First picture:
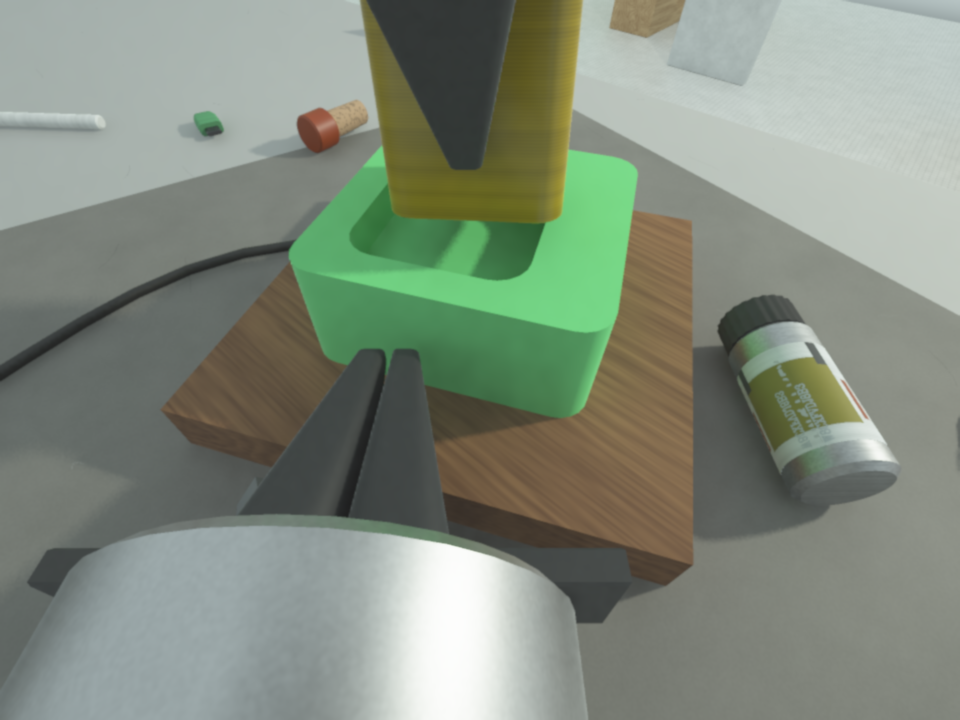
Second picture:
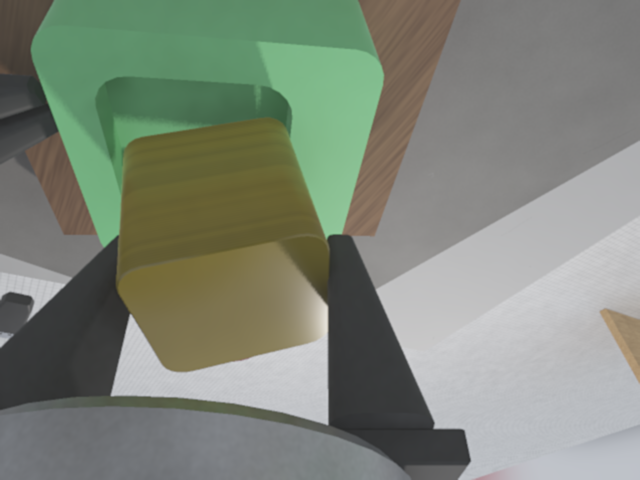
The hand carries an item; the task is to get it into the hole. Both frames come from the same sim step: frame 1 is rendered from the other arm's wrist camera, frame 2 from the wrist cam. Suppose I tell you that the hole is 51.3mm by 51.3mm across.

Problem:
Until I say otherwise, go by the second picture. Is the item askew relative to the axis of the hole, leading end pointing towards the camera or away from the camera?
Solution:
away

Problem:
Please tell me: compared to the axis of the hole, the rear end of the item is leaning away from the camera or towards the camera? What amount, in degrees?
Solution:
towards, 6°

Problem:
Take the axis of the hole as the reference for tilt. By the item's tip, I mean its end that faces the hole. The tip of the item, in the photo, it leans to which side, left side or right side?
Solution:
left

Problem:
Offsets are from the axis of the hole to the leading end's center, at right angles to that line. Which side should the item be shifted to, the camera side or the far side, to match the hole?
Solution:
The camera side, 6 mm.

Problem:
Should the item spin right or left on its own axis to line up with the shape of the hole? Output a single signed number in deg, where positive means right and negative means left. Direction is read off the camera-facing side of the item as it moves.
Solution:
9

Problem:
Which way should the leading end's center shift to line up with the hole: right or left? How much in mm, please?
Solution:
left, 6 mm

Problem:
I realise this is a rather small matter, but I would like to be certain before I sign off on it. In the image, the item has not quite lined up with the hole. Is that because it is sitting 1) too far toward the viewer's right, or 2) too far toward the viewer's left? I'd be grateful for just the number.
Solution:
1
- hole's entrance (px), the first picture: [457, 213]
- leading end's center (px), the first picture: [483, 186]
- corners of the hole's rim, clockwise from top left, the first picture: [408, 157], [559, 183], [523, 287], [336, 247]
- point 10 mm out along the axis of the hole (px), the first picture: [456, 181]
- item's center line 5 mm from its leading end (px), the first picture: [483, 169]
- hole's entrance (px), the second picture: [201, 158]
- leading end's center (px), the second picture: [219, 189]
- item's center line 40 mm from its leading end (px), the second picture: [236, 294]
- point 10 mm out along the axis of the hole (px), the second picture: [199, 181]
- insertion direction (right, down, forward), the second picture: [-0.11, -0.78, 0.61]
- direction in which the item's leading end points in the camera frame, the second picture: [-0.25, -0.72, 0.65]
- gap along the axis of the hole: 7 mm
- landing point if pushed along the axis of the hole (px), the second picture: [219, 174]
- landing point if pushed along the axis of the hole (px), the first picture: [482, 207]
